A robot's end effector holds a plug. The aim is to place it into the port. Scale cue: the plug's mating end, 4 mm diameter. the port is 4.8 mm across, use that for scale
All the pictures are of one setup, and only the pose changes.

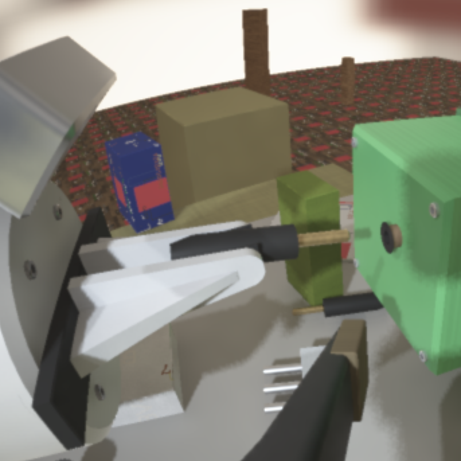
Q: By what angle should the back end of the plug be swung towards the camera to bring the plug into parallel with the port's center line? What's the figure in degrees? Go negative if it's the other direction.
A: -4

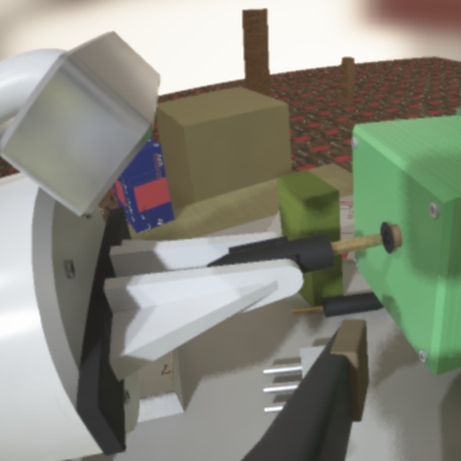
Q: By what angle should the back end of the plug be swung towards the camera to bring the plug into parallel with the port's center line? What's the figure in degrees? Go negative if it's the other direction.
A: 0

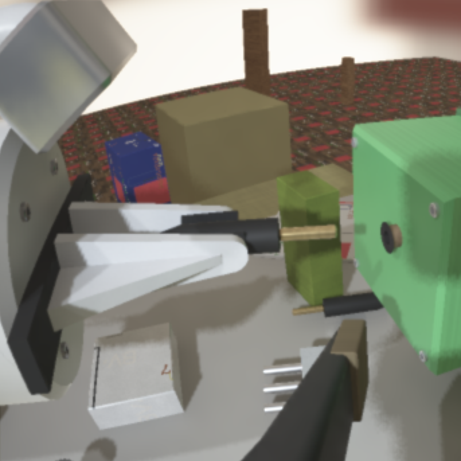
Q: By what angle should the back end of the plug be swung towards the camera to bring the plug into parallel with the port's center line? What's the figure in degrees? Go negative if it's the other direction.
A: 12

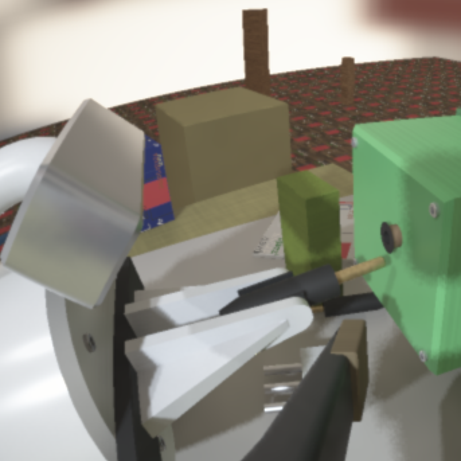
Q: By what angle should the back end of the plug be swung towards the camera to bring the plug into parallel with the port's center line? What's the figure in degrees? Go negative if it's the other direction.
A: 2
